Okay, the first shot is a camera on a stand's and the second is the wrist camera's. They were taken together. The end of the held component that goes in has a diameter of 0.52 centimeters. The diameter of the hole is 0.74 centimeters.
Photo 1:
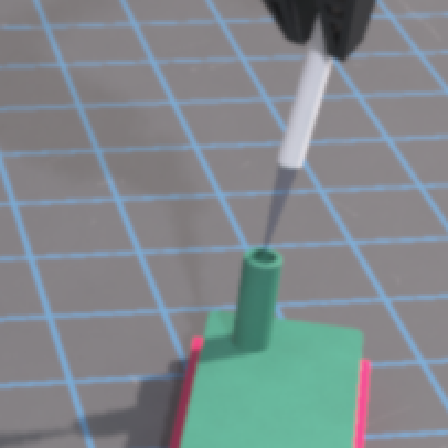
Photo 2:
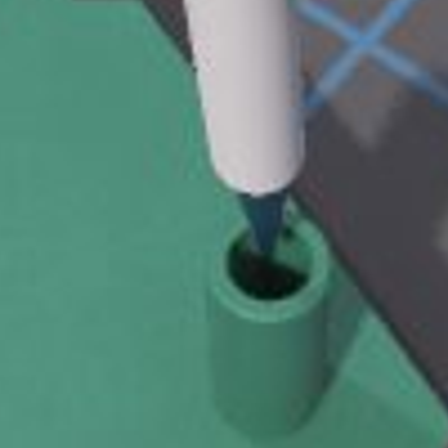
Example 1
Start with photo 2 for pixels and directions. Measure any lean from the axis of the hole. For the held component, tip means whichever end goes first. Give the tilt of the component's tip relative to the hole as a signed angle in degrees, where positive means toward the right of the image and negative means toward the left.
+2°
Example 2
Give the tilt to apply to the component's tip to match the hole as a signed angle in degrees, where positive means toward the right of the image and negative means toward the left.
-2°
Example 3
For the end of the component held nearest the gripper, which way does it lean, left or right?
left
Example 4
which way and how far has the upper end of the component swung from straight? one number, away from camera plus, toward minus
-10°
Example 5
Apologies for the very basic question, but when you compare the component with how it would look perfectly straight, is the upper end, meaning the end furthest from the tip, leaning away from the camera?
No
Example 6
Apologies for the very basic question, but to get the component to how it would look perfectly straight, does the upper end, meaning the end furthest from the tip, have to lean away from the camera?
Yes
